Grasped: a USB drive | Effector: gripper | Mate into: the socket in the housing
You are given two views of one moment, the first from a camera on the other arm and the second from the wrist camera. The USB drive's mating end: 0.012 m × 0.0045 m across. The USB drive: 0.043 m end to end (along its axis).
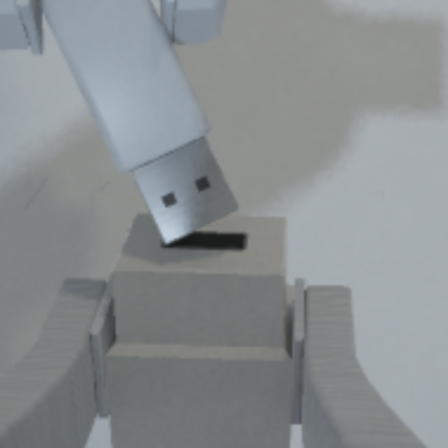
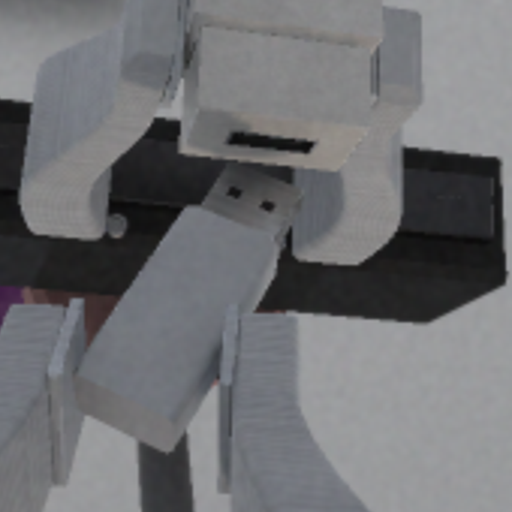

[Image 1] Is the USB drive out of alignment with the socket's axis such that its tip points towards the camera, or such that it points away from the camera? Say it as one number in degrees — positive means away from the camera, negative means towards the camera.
-23
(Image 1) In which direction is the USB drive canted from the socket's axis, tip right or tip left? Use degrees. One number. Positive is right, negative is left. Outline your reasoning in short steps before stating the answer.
Tip at (202, 225)
30 mm back along its center line: (115, 42)
If it were straight, that would be at (198, 29)
The difference has a component of 87.9 px left
At about 7.14 px/mm, that's 87.9 / 7.14 = 12.3 mm
Its back end leans asin(12.3 / 30) = 24° that way, so its tip points right
Answer: 24
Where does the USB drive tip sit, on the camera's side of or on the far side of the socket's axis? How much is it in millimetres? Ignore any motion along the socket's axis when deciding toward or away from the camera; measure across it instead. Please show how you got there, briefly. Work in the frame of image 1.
Image 1: tip at (202, 225), socket at (204, 240)
Image 2: tip at (265, 184), socket at (271, 142)
Let g be the gap along the axis, d the offset away from image 1's camera, and s the offset to the right in image 1
s ≈ -0.3 mm
In image 1 it looks 2.2 mm out along the axis: 0.87 g + 0.49 d = 2.2
In image 2 it looks 6.2 mm out along the axis: 0.92 g - 0.38 d + 0.03 s = 6.2
Solving: g = 5.0 mm, d = -4.3 mm
Answer: 4.3 mm to the camera's side
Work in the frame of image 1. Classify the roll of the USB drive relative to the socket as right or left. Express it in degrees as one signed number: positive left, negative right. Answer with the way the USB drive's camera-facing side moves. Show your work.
Across its tip, its midline runs from (165, 243) to (239, 207)
Matched to the socket, that would run from (167, 242) to (238, 208)
So it's rolled about 12° right
Answer: -12
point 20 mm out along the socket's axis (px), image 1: (202, 120)
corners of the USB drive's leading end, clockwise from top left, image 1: (166, 241), (238, 206), (239, 209), (165, 245)
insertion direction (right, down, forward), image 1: [-0.02, 0.93, 0.36]
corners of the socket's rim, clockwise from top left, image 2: (233, 131), (316, 141), (307, 153), (227, 143)
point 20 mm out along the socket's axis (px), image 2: (266, 275)
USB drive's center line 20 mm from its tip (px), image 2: (205, 279)
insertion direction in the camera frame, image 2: [0.04, -0.89, 0.45]
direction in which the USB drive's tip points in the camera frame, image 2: [0.42, -0.57, 0.71]
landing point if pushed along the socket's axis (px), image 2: (267, 153)
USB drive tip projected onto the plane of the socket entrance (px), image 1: (203, 254)
